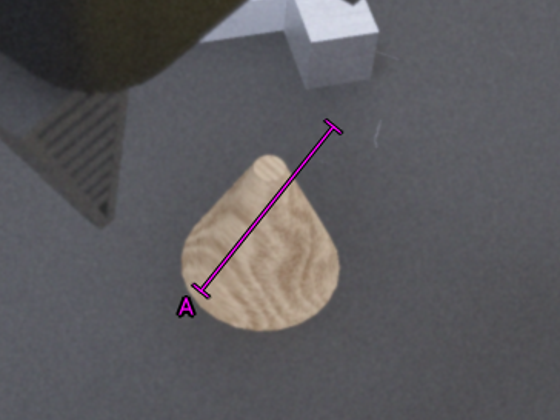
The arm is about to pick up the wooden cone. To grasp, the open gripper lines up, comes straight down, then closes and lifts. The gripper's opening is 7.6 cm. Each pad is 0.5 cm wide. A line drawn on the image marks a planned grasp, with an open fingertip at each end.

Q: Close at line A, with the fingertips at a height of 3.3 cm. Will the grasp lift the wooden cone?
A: Yes
